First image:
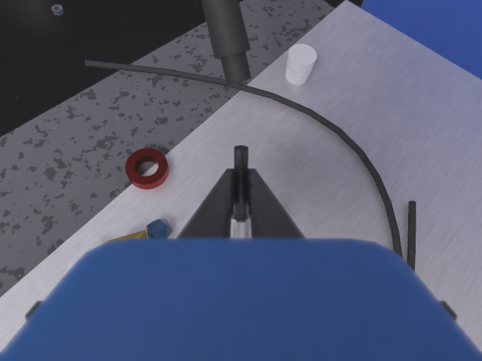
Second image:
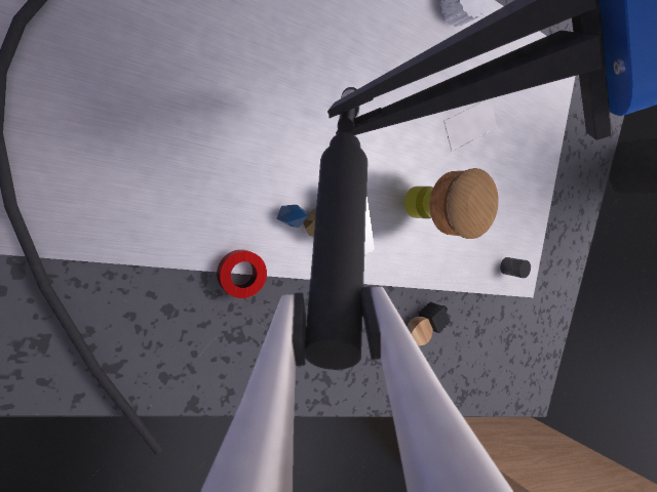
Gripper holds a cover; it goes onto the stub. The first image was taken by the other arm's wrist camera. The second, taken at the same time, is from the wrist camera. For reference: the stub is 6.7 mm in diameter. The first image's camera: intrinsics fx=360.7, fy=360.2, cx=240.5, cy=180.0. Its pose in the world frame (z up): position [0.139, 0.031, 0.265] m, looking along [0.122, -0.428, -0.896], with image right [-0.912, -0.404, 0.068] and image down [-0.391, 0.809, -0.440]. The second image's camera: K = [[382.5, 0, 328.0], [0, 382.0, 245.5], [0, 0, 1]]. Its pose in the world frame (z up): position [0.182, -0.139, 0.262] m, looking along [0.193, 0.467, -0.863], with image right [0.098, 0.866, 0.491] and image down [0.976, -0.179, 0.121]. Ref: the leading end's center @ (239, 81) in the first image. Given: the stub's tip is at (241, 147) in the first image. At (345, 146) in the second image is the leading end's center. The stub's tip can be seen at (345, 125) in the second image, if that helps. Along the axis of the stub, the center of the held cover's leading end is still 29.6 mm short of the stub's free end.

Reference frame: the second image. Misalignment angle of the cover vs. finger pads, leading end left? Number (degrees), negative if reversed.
-7

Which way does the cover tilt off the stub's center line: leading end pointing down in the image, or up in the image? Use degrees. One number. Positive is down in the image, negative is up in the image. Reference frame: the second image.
-15

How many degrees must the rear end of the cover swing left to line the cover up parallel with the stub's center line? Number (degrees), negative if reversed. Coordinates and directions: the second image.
+1

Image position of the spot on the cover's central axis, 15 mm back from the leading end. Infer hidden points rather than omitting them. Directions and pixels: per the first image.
(230, 44)

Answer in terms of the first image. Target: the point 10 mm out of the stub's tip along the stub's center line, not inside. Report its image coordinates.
(241, 126)

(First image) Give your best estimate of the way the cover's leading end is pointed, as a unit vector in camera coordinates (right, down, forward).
[0.24, 0.92, 0.32]

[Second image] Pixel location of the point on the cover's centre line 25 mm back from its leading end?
(342, 189)

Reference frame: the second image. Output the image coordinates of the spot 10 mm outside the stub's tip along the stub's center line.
(344, 131)

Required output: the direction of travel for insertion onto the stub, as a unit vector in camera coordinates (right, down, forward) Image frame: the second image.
[0.08, -0.49, 0.87]

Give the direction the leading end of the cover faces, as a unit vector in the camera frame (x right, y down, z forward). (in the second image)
[0.06, -0.70, 0.72]

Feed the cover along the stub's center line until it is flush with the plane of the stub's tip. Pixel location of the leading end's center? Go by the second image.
(348, 127)

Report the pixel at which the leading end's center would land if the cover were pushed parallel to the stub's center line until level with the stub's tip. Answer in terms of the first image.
(238, 148)

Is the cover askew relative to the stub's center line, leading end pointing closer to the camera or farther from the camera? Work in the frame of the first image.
Closer

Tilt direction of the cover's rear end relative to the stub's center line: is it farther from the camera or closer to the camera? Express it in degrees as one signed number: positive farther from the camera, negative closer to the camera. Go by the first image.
+5

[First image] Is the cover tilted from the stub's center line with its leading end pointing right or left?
Right

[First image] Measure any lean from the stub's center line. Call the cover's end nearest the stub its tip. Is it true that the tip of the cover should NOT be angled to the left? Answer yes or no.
no
